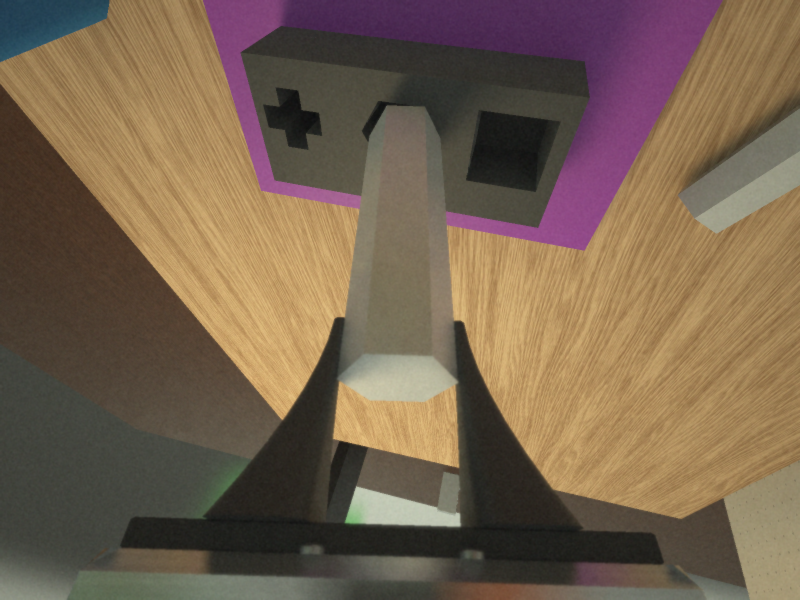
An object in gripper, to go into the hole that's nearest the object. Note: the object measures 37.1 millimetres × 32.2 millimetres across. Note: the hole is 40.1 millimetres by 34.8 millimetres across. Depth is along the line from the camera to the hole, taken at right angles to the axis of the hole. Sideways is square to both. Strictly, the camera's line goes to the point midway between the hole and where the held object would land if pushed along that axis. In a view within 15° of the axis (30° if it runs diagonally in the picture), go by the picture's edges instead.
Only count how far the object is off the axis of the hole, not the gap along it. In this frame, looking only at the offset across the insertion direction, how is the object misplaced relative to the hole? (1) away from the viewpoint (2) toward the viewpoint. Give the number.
2
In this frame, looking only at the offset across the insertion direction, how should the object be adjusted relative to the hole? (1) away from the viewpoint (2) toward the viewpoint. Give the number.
1
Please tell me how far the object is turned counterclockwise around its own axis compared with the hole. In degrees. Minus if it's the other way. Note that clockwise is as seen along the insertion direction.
0
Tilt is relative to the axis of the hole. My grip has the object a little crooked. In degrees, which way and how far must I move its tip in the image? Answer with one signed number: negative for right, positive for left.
-13°
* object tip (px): (404, 137)
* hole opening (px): (396, 136)
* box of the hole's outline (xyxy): [363, 101, 430, 167]
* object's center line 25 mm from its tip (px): (404, 165)
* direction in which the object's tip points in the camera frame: [0.02, -0.80, 0.60]
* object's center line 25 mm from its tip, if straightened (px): (392, 161)
